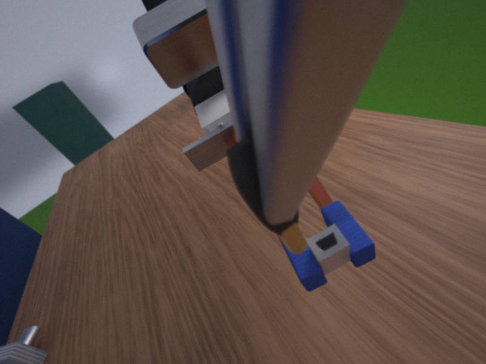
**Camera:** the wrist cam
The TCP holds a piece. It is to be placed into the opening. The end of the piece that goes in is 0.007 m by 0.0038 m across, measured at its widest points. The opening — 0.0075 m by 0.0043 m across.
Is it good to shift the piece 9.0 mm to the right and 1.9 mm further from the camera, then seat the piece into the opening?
Not yet. Swing the piece's rear end 3 degrees to the right and 13 degrees nearer to the camera, pivoting on its tip. Roll it 9 degrees clockwise, as seen from its rear end. Then make that move, and push it straight in.
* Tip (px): (301, 249)
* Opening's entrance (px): (327, 242)
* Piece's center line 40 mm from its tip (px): (251, 168)
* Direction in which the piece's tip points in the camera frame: [0.43, 0.63, 0.65]
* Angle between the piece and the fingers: 24 degrees
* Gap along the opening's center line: 8.0 mm
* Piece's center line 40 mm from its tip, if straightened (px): (269, 195)
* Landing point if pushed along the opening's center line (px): (304, 255)
